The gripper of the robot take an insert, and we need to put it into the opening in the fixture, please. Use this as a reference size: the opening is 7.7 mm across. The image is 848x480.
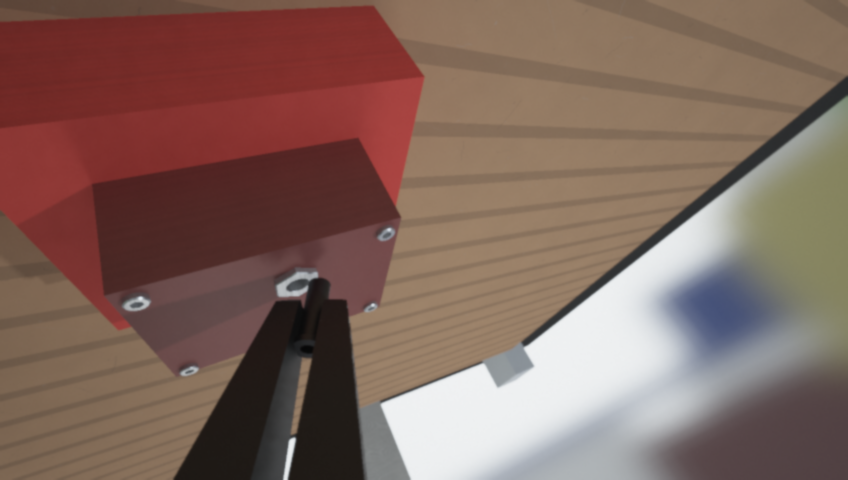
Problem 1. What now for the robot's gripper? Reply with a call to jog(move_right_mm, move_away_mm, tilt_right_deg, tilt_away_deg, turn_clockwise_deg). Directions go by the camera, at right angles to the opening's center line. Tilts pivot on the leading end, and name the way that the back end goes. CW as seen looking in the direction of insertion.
jog(-6.7, 2.6, 23, 16, 0)
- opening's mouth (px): [297, 285]
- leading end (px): [319, 284]
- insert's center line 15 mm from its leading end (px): [313, 321]
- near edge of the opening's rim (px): [295, 280]
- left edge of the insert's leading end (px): [308, 285]
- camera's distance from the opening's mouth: 15.0 cm
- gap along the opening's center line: 4 mm
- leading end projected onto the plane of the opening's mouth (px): [315, 274]
